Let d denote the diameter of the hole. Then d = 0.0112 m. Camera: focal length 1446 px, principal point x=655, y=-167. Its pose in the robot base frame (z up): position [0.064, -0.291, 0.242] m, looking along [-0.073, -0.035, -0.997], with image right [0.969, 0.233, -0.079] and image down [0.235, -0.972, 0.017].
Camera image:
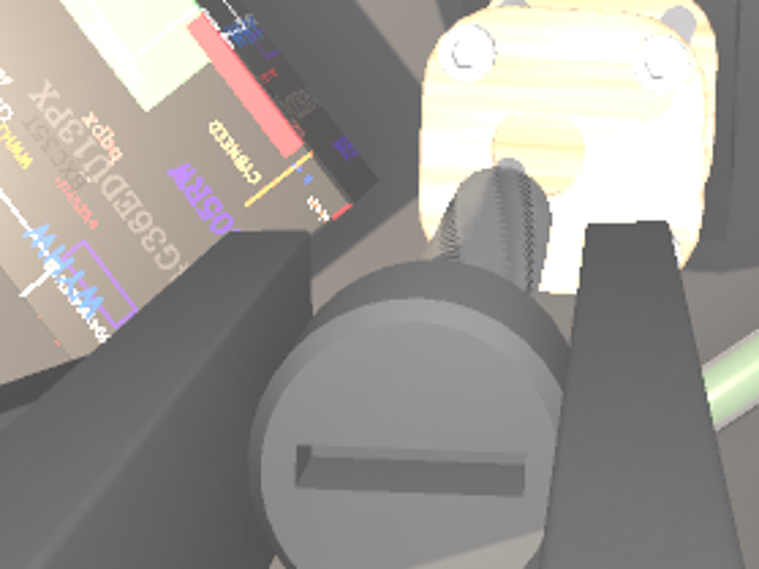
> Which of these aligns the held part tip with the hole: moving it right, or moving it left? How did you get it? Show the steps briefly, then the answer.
Tip at x=500, y=217, hole at x=538, y=151
Gap along the axis ≈ 36.3 mm
Pushed straight in, it lands at x=557, y=130
Its miss has a component of 19.7 px right
Scale that way ≈ 8.41 px/mm
Offset = 19.7 / 8.41 = 2.3 mm
Final answer: left
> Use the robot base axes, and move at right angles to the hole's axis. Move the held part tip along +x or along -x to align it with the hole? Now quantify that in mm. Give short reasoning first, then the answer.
Move right ≈ -2.3 mm, along [0.97, 0.23, 0.00]
Move toward the bottom of the picture ≈ 2.4 mm, along [0.23, -0.97, 0.00]
x: -2.3 × 0.97 + 2.4 × 0.23 = -1.7 mm
Final answer: 1.7 mm -x
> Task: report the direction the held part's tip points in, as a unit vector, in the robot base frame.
[-0.08, -0.03, -1.00]
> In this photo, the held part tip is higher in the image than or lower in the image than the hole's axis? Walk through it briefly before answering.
Tip at x=500, y=217, hole at x=538, y=151
Gap along the axis ≈ 36.3 mm
Pushed straight in, it lands at x=557, y=130
Its miss has a component of 20.7 px toward the top of the picture
Scale that way ≈ 8.46 px/mm
Offset = 20.7 / 8.46 = 2.4 mm
Final answer: higher
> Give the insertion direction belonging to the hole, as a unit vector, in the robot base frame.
[0.00, 0.00, -1.00]
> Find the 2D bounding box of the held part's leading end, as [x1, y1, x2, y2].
[448, 166, 551, 269]
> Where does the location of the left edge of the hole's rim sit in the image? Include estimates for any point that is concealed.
x=491, y=150
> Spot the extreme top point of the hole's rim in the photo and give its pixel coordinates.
x=537, y=104
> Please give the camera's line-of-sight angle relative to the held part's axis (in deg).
16
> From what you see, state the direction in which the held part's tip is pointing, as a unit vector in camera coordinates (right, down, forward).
[-0.01, -0.01, 1.00]
